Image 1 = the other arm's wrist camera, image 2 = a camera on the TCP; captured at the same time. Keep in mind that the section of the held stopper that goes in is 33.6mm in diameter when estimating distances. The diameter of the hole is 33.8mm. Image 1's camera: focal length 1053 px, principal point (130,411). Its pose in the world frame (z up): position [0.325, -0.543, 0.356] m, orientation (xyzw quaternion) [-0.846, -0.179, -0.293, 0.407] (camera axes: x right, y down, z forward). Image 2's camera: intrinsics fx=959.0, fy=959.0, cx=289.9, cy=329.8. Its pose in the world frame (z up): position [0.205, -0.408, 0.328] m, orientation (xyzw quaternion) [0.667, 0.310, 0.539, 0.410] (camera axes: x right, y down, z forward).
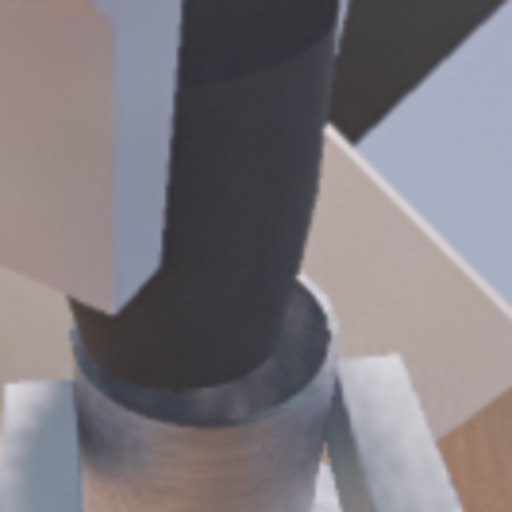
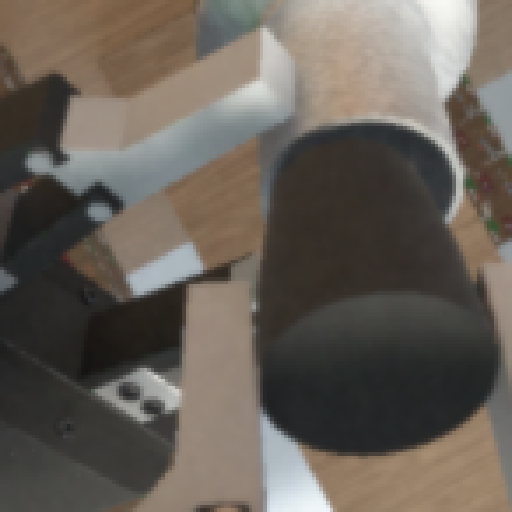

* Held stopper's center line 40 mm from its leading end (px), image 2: (377,373)
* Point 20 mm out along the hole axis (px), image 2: (375,278)
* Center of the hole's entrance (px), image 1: (204,328)
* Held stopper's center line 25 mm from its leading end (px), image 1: (174,149)
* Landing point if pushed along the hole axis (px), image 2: (344,192)
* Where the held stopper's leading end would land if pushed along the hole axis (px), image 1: (182,338)
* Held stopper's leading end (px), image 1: (182,319)
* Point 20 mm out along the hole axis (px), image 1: (209,204)

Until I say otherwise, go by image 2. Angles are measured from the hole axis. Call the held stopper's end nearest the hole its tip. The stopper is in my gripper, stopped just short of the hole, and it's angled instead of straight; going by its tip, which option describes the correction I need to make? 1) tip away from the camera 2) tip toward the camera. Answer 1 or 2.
2

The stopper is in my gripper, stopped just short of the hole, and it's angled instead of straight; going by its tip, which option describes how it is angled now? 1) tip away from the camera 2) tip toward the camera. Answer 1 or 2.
1
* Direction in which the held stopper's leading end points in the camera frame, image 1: [0.07, 0.72, 0.69]

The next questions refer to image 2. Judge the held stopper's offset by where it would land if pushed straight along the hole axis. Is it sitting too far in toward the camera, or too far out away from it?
Too far in toward the camera

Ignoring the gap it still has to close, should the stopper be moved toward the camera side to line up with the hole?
No

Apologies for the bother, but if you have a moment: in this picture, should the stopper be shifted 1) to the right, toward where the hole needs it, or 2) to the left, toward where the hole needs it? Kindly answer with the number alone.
1
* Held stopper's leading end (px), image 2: (346,204)
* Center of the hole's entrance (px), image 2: (362,198)

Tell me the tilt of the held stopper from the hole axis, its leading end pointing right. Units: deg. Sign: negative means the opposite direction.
-1

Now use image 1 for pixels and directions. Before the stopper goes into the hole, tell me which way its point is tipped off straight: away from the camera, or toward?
Toward
